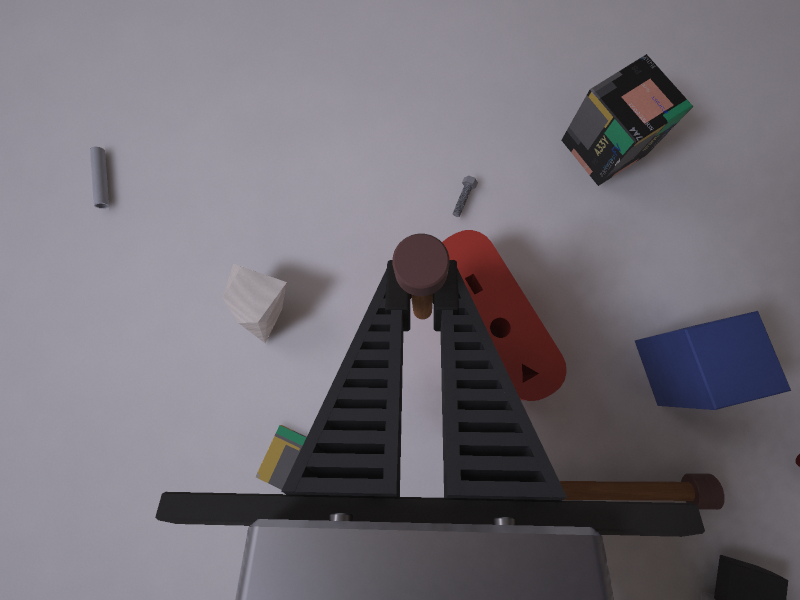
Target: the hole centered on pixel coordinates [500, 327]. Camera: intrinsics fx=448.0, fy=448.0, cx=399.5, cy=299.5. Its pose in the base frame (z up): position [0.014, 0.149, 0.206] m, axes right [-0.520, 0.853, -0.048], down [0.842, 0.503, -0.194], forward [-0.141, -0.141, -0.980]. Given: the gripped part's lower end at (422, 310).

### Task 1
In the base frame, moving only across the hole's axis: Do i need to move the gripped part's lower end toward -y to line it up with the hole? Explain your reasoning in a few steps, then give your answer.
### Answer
Move to the right ≈ 29.6 mm, along [-0.52, 0.85, 0.00]
Move toward the bottom of the picture ≈ 6.1 mm, along [0.85, 0.52, 0.00]
y: 29.6 × 0.85 + 6.1 × 0.52 = 28.3 mm
Answer: no
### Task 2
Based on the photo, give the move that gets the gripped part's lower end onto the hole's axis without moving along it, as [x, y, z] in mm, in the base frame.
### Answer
[-10.2, 28.5, 0.0]
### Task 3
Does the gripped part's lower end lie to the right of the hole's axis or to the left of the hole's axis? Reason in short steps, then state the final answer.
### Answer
Tip at (422, 310), hole at (500, 327)
Gap along the axis ≈ 5.4 mm
Pushed straight in, it lands at (422, 312)
Its miss has a component of 77.3 px to the left
Scale that way ≈ 2.61 px/mm
Offset = 77.3 / 2.61 = 29.6 mm
Answer: left
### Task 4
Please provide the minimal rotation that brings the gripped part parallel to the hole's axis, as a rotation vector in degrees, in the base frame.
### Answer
[-1, 0, 0]
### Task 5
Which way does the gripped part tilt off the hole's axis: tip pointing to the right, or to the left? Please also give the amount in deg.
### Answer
0 degrees
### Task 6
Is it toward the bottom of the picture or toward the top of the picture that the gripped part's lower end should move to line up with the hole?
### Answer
down
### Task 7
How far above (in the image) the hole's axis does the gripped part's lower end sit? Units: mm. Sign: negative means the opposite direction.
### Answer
+6.1
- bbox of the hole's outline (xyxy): [490, 317, 510, 337]
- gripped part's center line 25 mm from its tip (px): (422, 296)
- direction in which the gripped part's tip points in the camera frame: [0.06, 0.20, 0.98]
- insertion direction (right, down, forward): [0.05, 0.19, 0.98]
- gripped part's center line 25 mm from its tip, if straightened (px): (422, 296)
